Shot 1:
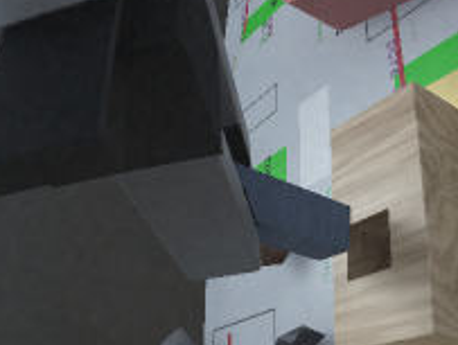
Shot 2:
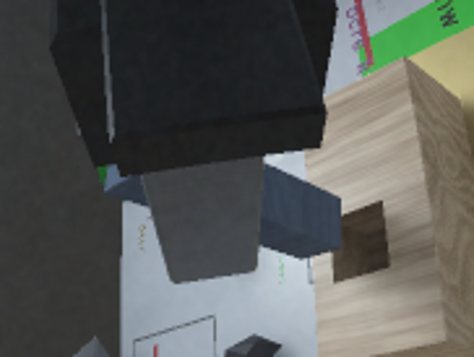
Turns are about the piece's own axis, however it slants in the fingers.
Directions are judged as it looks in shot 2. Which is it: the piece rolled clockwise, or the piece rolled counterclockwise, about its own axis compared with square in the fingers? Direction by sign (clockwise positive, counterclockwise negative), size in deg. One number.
11.9
